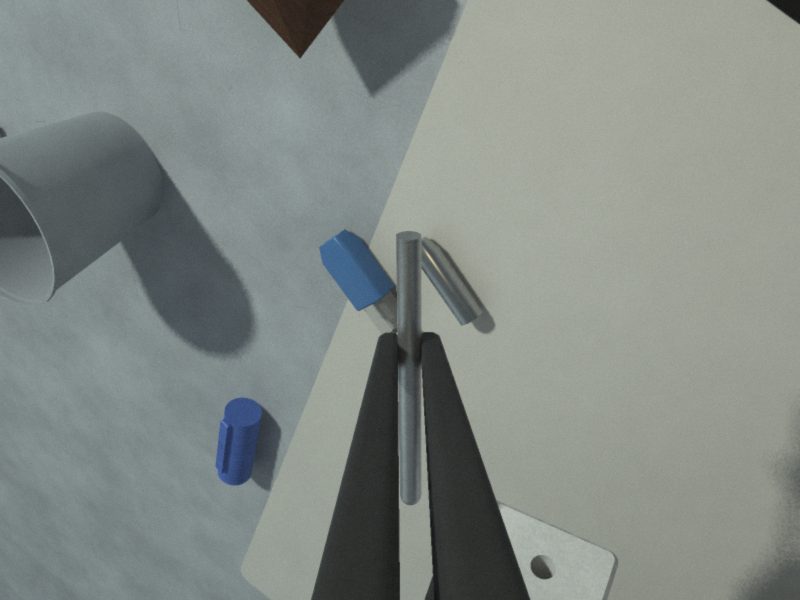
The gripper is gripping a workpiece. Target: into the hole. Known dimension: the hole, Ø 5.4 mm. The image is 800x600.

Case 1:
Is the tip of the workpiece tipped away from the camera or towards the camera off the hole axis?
towards

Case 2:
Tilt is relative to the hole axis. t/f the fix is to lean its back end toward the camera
true

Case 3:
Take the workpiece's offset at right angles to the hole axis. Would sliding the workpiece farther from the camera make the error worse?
Yes

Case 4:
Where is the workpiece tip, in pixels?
[410, 502]

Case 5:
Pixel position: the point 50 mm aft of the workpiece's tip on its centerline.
[408, 281]

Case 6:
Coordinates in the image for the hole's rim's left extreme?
[530, 563]

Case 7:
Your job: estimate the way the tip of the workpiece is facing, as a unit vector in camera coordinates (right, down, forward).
[0.01, 0.90, 0.44]

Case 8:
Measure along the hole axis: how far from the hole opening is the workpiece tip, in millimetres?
12.0 mm

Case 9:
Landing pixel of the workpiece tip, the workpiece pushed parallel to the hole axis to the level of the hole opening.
[408, 530]
